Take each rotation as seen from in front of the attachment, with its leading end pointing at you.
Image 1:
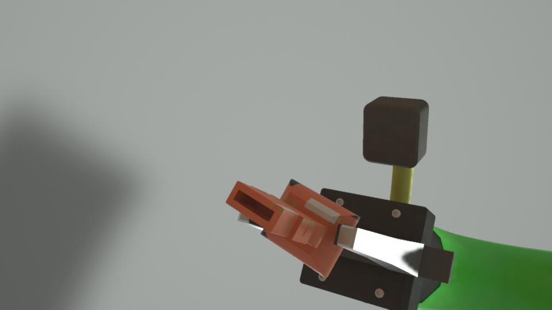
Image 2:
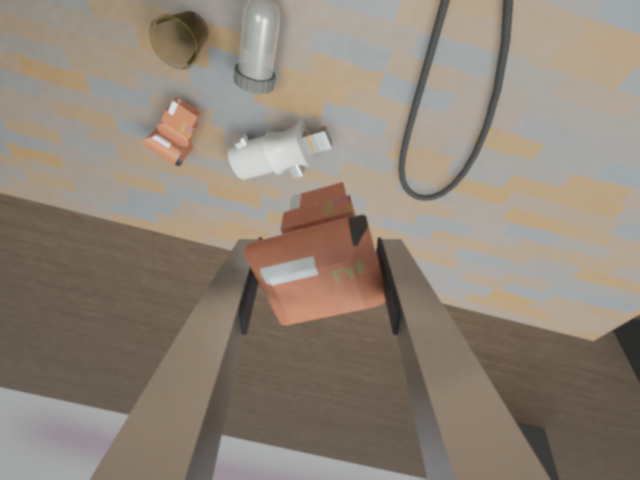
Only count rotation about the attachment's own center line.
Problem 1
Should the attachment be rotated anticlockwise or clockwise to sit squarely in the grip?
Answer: Anticlockwise
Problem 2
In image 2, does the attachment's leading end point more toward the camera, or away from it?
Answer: Away
